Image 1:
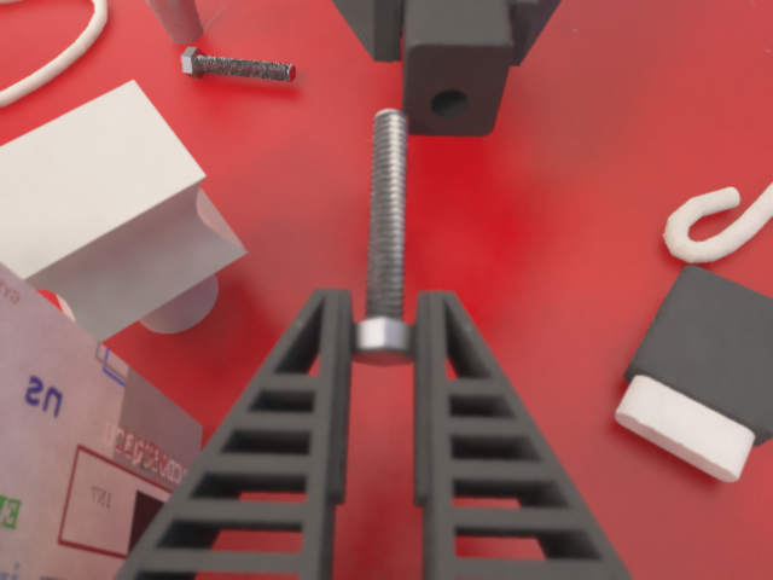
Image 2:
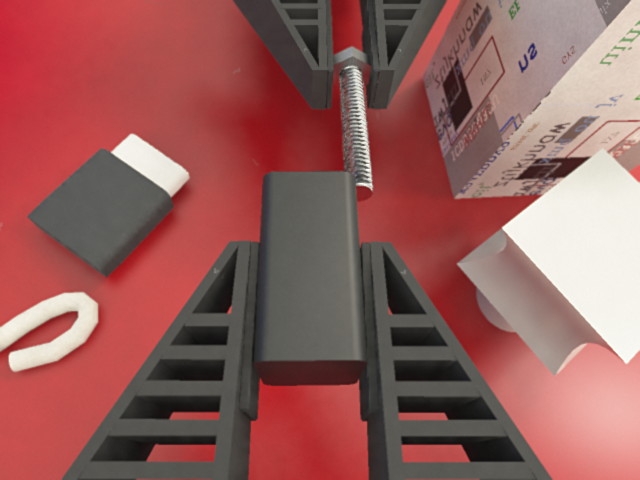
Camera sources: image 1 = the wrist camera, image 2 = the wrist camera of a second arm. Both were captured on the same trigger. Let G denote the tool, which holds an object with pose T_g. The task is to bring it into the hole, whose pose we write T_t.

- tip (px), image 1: (391, 119)
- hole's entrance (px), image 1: (449, 104)
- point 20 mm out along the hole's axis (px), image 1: (453, 200)
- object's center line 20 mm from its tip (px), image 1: (387, 224)
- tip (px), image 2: (359, 193)
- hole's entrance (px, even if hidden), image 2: (310, 206)
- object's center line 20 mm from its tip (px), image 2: (354, 124)
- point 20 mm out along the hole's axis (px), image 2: (309, 128)
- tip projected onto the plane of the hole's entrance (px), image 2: (360, 207)
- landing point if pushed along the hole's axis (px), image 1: (391, 104)
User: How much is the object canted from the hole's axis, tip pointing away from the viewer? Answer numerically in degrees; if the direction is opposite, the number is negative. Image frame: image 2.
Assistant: -5
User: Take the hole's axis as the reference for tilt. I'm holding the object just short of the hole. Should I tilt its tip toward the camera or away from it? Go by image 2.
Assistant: Away from the camera.
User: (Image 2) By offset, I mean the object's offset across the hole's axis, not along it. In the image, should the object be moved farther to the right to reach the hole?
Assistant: No
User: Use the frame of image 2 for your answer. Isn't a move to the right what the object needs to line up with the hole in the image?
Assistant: No
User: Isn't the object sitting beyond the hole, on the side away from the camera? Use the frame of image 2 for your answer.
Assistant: Yes
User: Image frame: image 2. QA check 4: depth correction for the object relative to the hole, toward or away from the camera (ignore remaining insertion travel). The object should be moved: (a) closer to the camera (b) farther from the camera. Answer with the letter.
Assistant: a
